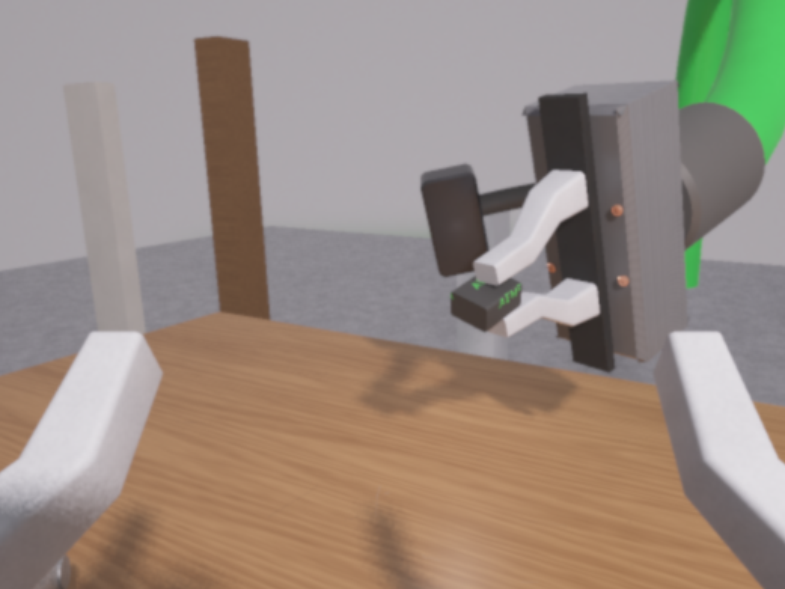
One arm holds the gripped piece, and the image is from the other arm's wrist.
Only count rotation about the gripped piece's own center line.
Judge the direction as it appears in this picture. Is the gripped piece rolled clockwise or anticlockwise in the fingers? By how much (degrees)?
clockwise, 16°
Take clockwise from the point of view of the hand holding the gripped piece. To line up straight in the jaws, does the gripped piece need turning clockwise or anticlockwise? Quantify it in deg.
clockwise, 16°
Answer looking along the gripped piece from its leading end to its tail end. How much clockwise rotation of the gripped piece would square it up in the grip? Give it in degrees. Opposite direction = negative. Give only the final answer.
-16
